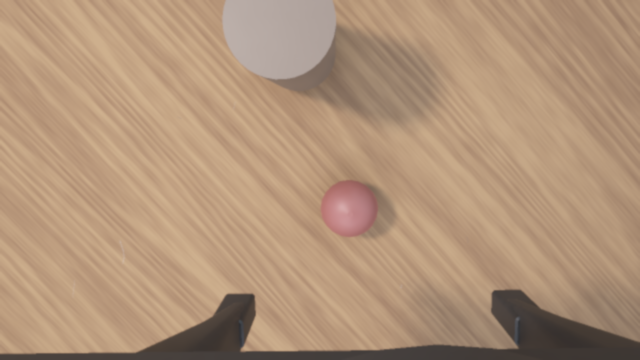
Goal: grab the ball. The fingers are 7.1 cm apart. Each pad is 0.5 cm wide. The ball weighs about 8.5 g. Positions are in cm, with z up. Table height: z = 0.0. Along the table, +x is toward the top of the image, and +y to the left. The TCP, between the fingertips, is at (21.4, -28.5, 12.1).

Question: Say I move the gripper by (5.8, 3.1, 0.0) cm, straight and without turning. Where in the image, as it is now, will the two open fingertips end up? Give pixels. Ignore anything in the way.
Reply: (145, 113) and (391, 106)

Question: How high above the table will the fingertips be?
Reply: 12.1 cm

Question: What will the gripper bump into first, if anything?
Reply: Nothing
